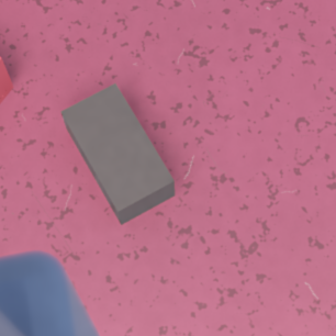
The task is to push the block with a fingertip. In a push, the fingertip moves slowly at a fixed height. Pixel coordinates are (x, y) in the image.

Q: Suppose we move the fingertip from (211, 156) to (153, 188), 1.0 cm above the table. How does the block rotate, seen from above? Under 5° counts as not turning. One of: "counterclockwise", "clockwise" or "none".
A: clockwise
